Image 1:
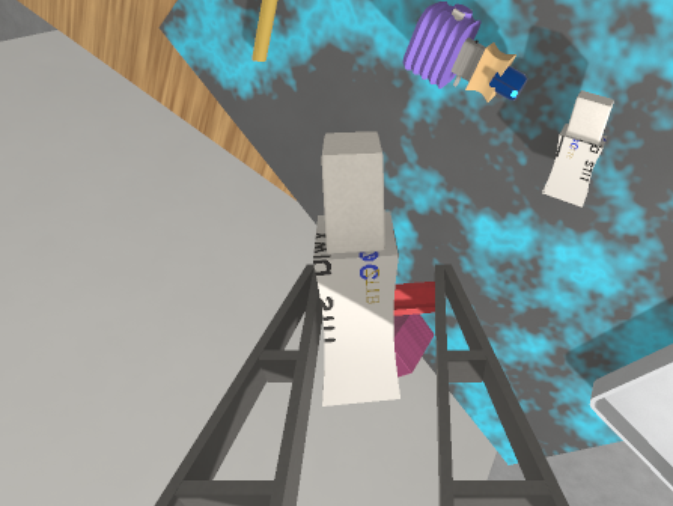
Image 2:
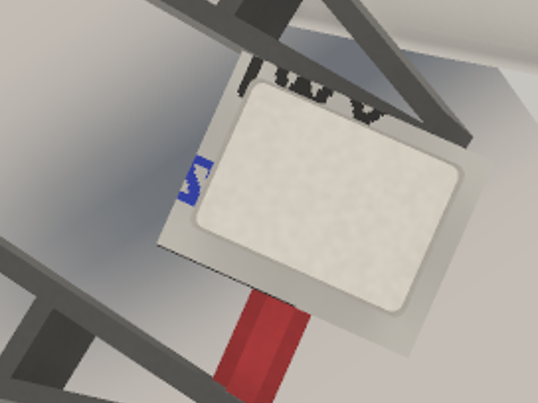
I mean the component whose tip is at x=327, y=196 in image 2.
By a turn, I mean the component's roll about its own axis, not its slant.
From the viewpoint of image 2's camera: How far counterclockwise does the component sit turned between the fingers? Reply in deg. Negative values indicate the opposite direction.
+8
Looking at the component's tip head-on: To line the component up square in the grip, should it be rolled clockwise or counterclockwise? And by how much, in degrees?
Clockwise, 8°
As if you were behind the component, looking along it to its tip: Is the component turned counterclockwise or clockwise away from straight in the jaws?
Clockwise
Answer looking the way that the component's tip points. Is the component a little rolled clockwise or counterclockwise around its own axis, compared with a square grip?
Clockwise
